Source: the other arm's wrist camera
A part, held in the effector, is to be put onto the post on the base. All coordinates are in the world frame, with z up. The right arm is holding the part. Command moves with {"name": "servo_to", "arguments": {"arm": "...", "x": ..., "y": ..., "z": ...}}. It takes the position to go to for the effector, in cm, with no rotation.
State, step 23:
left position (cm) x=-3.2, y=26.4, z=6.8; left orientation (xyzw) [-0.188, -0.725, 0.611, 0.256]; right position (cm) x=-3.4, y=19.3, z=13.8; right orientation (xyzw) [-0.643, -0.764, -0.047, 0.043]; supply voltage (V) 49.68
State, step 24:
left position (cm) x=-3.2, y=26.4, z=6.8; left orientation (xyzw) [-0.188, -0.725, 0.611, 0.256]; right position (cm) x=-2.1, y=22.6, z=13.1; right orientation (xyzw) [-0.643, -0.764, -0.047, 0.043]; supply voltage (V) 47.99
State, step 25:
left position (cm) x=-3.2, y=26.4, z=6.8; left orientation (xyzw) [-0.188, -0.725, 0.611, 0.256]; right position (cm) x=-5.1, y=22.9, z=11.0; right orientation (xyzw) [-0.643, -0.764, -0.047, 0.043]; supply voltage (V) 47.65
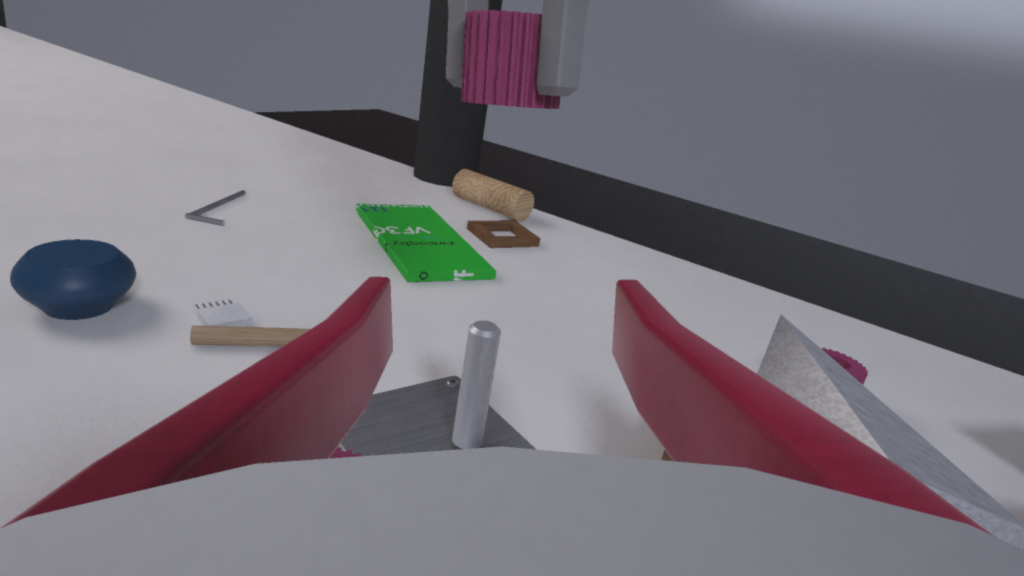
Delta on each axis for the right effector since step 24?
x=-3.0, y=0.3, z=-2.1
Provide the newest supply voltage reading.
47.65 V
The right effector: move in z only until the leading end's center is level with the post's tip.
{"name": "servo_to", "arguments": {"arm": "right", "x": -5.1, "y": 22.9, "z": 4.9}}
